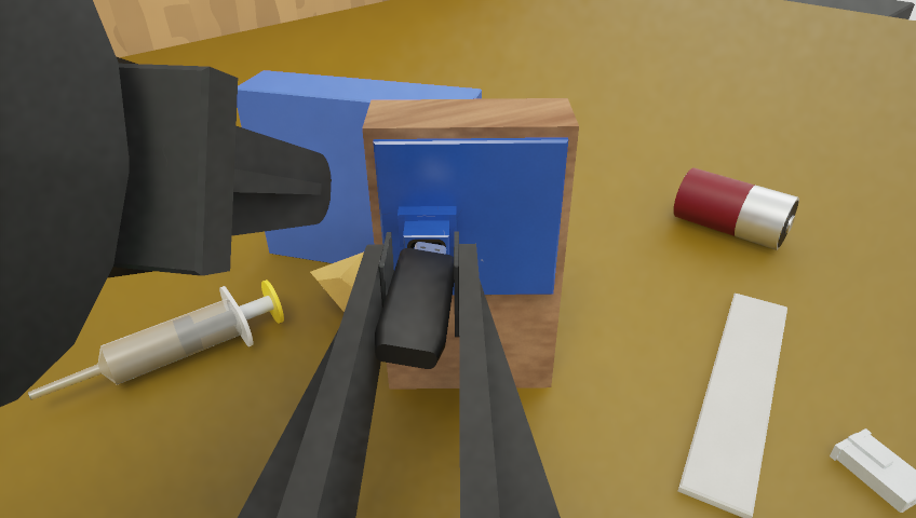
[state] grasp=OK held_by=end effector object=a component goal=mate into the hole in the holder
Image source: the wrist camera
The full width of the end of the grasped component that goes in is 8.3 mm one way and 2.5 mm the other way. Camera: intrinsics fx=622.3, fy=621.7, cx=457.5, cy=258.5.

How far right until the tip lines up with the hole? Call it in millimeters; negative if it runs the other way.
-1.2
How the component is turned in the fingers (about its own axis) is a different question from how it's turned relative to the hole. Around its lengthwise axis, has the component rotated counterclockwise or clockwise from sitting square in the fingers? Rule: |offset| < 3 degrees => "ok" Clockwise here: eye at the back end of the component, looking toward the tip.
clockwise
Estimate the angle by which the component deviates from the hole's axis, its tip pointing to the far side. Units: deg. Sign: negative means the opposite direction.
7
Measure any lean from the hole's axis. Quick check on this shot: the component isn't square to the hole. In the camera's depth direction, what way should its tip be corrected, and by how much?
Toward the camera, 7°
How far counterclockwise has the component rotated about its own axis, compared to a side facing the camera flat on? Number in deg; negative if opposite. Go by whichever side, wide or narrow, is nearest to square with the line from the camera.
3
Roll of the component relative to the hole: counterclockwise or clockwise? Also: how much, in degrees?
clockwise, 9 degrees
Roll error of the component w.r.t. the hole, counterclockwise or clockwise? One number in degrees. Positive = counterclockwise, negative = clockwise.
-9
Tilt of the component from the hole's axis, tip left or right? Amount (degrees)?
right, 4 degrees
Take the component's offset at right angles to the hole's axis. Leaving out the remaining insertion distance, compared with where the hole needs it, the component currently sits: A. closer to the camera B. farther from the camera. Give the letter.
A
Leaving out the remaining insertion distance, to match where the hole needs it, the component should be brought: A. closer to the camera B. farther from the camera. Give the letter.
B
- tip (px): (430, 247)
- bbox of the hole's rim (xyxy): [410, 241, 442, 250]
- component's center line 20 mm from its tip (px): (422, 285)
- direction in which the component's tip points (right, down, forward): [0.06, -0.46, 0.89]
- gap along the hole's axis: 6.5 mm
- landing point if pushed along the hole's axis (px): (431, 234)
